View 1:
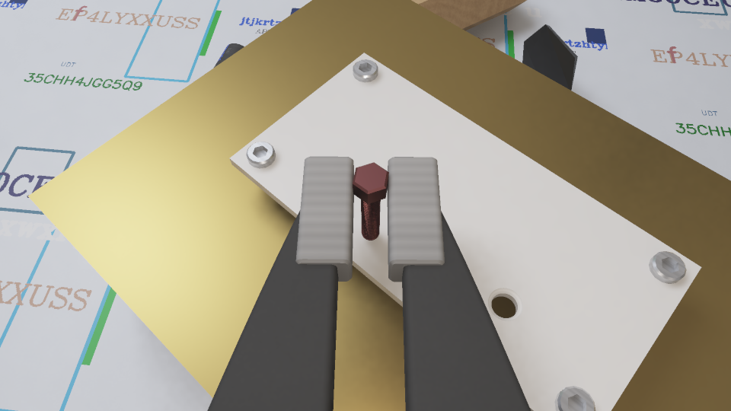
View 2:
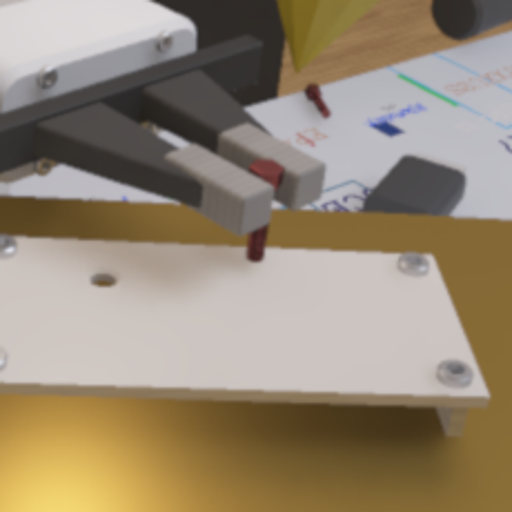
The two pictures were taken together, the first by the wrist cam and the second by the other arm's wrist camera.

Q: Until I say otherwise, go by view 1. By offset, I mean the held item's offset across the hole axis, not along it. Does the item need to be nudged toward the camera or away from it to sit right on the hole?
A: Toward it
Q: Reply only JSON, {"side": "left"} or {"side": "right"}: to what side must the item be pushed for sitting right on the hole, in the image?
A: {"side": "right"}
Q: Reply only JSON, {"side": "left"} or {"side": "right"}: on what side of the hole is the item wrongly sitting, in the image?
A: {"side": "left"}
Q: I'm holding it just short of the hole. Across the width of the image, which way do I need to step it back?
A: To the right.
